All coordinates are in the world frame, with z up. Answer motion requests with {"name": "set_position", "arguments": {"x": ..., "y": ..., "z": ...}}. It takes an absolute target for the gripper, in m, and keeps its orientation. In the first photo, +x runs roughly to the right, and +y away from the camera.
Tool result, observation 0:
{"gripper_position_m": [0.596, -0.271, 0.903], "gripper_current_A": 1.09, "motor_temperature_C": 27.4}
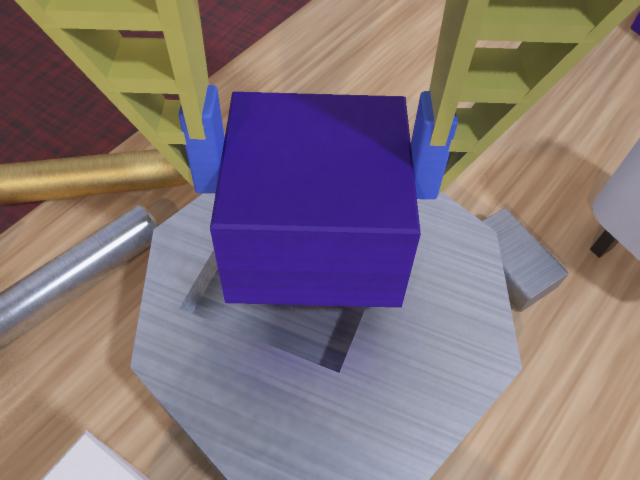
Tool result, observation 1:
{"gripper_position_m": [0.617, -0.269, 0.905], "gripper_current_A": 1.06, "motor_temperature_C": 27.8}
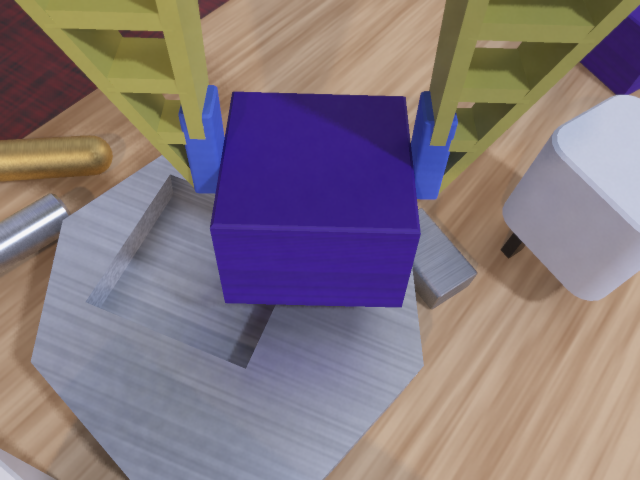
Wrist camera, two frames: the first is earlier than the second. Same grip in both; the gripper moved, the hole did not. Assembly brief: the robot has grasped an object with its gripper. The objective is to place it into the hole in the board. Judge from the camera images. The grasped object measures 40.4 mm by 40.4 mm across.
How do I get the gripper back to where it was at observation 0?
{"name": "set_position", "arguments": {"x": 0.596, "y": -0.271, "z": 0.903}}

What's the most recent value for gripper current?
1.06 A
